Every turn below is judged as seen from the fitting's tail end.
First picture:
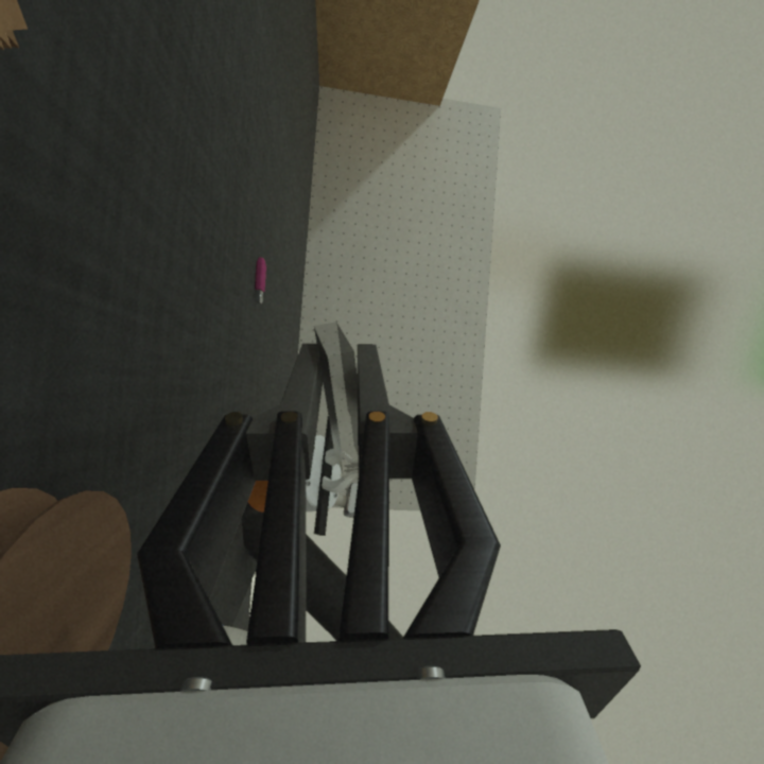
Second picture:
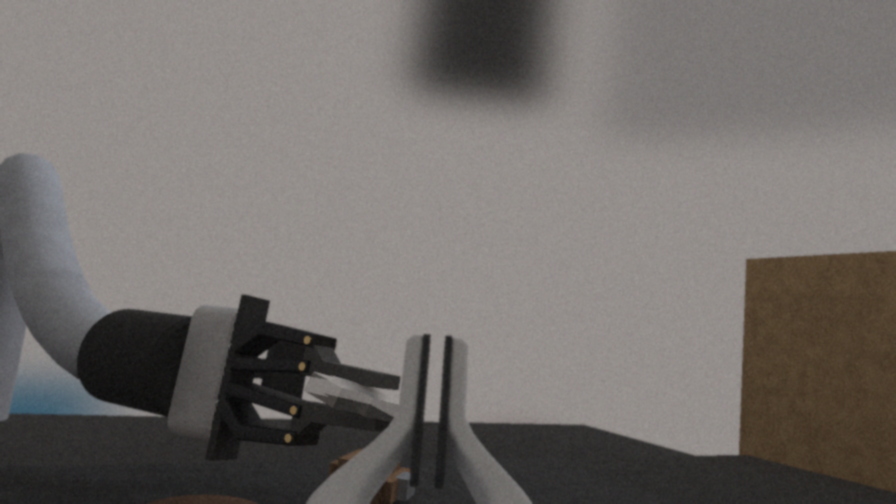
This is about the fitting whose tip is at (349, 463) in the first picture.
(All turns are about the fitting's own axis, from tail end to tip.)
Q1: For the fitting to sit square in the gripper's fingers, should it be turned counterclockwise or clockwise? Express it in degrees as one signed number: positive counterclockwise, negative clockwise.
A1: -15
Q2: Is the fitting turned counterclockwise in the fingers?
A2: Yes
